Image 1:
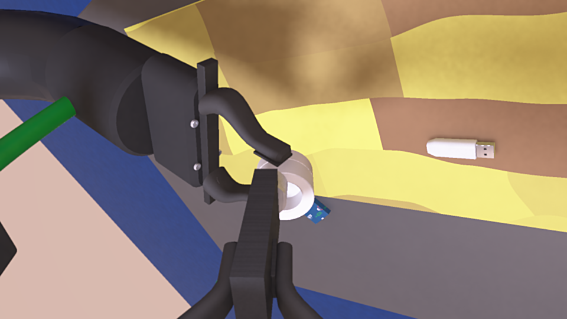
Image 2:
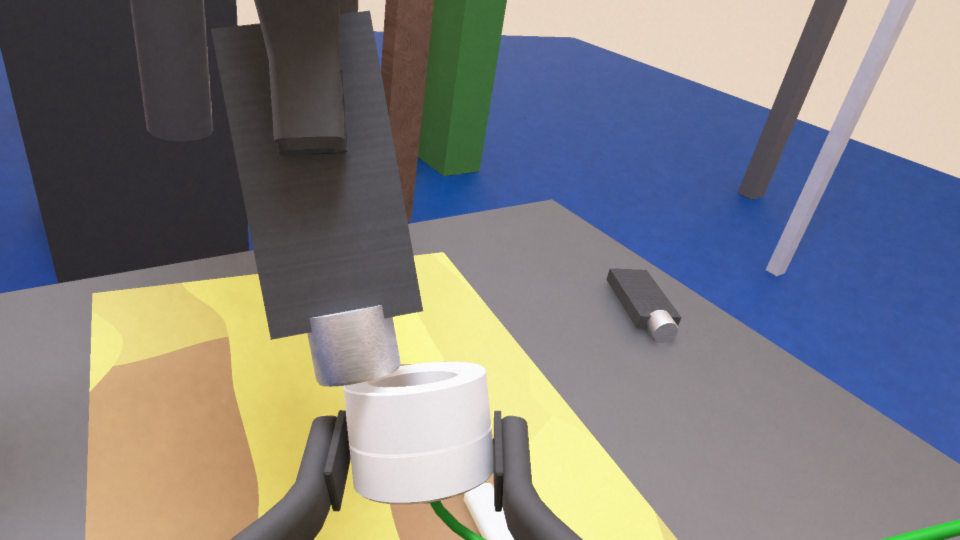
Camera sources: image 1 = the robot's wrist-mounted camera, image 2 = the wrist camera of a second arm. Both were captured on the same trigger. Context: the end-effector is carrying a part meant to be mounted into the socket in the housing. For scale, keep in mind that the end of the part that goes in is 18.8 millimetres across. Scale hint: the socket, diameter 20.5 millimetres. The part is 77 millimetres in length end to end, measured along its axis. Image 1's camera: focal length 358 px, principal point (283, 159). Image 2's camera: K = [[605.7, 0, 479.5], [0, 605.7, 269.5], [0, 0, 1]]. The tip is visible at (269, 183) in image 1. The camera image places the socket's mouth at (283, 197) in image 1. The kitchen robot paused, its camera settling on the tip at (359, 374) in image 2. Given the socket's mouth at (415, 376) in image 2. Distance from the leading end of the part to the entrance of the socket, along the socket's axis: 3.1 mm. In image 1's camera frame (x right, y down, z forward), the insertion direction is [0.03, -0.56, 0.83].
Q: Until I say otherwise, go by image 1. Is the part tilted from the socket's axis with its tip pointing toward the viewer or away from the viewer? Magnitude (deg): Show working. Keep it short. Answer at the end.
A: Tip at (269, 183)
50 mm back along its center line: (259, 253)
If it were straight, that would be at (262, 260)
The difference has a component of 6.2 px toward the viewer
At about 1.68 px/mm, that's 6.2 / 1.68 = 3.7 mm
Its back end leans asin(3.7 / 50) = 4° that way, so its tip points away from the viewer
Answer: Away, 4°
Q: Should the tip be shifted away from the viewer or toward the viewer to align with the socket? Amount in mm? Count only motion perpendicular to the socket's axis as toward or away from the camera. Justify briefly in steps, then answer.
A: Image 1: tip at (269, 183), socket at (283, 197)
Image 2: tip at (359, 374), socket at (415, 376)
Let g be the gap along the axis, d the offset away from image 1's camera, and s the offset to the right in image 1
s ≈ -7.7 mm
In image 1 it looks -7.0 mm out along the axis: 0.65 g + 0.76 d + 0.02 s = -7.0
In image 2 it looks 1.7 mm out along the axis: 0.98 g - 0.01 d + 0.19 s = 1.7
Solving: g = 3.1 mm, d = -11.7 mm
Answer: Away, 11.7 mm
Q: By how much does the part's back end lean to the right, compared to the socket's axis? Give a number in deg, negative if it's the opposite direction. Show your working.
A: Tip at (269, 183)
50 mm back along its center line: (259, 253)
If it were straight, that would be at (262, 260)
The difference has a component of 3.3 px to the left
At about 2.5 px/mm, that's 3.3 / 2.5 = 1.3 mm
Its back end leans asin(1.3 / 50) = 1° that way, so its tip points to the right
Answer: -1
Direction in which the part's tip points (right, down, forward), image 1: [0.05, -0.50, 0.87]
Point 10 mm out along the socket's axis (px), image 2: (411, 334)
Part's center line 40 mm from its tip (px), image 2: (326, 197)
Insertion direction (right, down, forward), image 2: [0.10, 0.99, 0.03]
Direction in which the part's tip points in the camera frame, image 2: [0.17, 0.98, 0.06]
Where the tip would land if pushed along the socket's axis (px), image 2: (361, 388)
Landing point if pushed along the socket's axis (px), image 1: (270, 179)
